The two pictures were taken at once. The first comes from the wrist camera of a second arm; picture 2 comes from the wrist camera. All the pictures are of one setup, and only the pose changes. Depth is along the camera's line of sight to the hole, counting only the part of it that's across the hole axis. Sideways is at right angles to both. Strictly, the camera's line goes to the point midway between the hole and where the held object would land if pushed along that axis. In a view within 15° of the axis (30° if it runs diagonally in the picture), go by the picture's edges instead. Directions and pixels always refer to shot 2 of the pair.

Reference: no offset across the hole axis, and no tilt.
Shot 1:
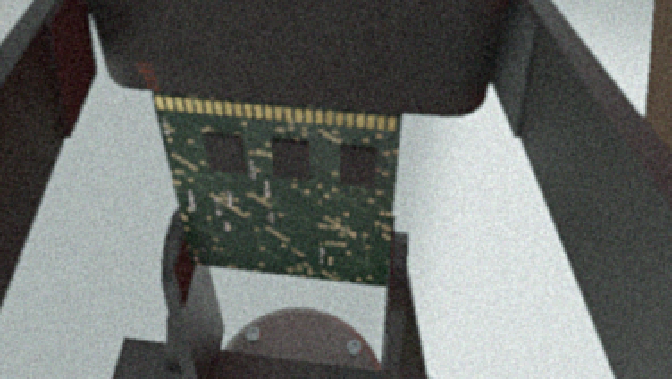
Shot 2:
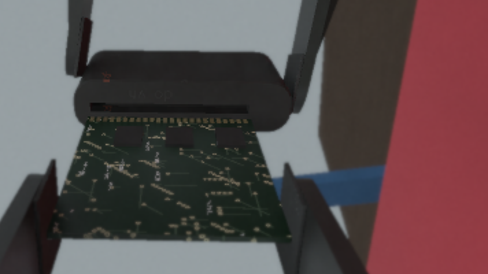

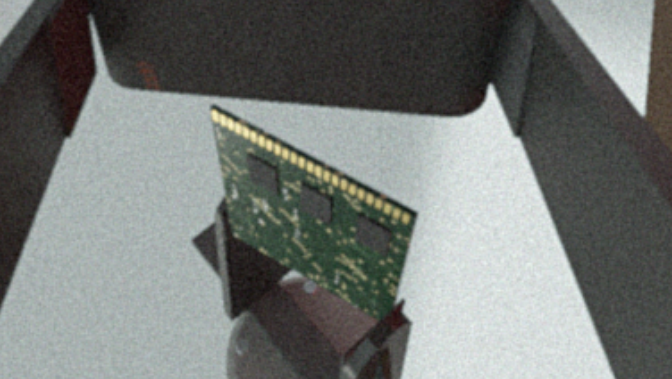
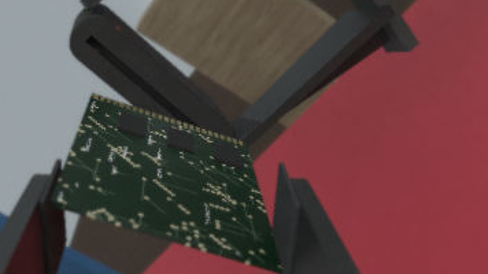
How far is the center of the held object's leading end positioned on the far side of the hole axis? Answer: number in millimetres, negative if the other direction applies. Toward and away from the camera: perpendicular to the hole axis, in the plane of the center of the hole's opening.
5.3

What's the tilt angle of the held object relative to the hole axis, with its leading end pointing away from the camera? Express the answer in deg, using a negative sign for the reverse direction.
-2

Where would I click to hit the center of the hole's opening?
[146, 87]

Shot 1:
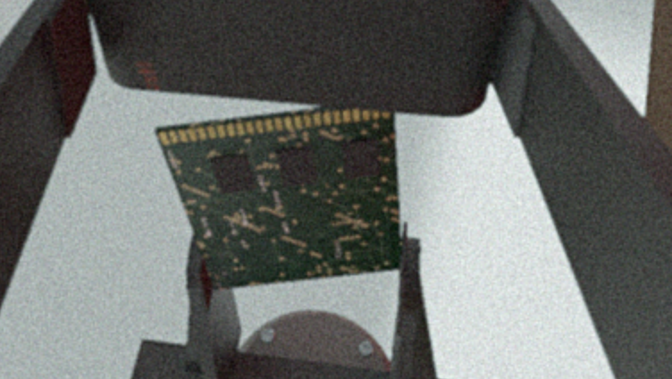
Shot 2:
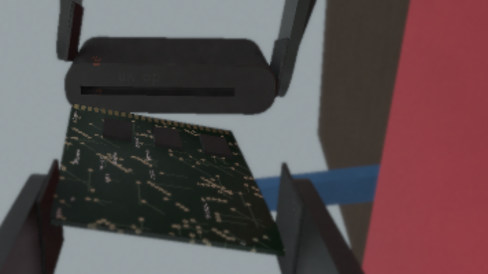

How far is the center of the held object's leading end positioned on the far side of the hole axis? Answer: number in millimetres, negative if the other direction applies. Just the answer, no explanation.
3.1

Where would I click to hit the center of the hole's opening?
[157, 91]

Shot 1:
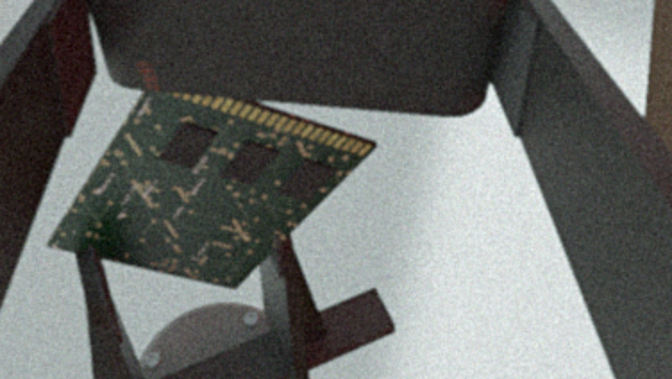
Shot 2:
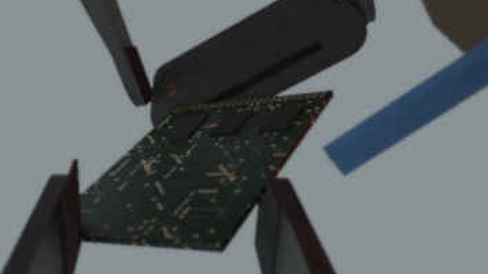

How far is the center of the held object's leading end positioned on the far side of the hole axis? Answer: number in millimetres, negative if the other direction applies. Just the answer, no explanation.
0.5

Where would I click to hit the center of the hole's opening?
[243, 85]

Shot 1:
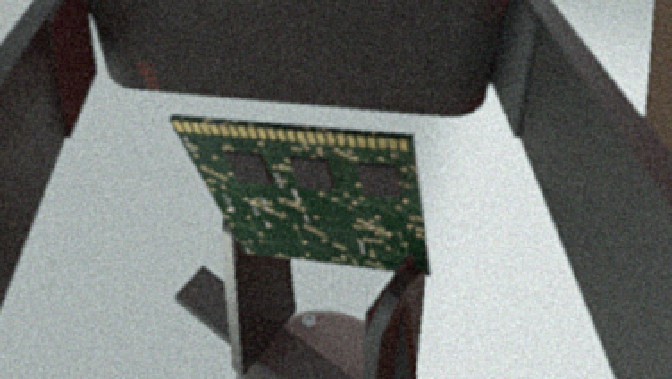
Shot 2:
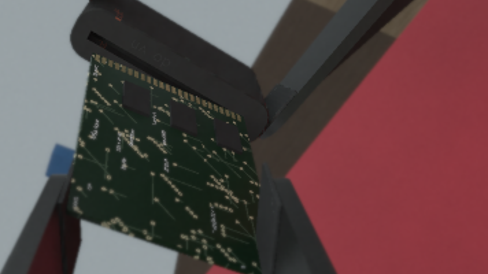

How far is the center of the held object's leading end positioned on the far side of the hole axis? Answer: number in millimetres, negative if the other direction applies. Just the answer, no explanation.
-1.2

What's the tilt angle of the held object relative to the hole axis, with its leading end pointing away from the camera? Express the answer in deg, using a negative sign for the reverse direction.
-10

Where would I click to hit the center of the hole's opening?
[159, 75]
